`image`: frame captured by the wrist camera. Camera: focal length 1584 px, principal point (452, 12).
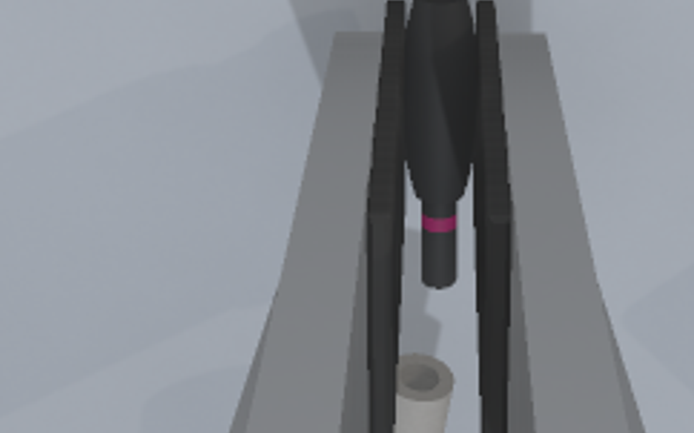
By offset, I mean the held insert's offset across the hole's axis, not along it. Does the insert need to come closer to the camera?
Yes.

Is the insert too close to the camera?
No.

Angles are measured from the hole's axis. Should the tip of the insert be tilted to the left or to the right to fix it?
The tip should be tilted to the left.

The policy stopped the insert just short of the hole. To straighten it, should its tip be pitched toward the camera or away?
Its tip should be pitched away from the camera.
